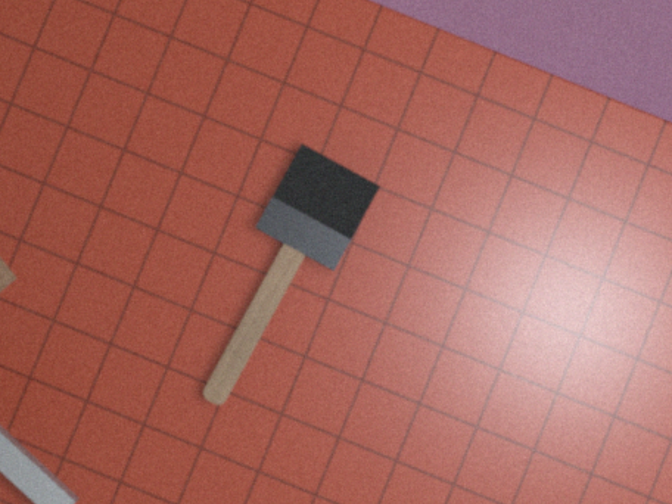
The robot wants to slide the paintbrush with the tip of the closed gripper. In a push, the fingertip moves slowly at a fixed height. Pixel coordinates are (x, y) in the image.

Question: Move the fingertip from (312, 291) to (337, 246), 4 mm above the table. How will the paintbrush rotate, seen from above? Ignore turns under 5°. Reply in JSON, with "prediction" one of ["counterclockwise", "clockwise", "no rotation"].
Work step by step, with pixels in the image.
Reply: In the image, it goes mostly up.
The center of mass is at (294, 249).
The push's line passes right of the center of mass.
Pushing up, right of the center of mass, turns it counterclockwise.
Answer: {"prediction": "counterclockwise"}
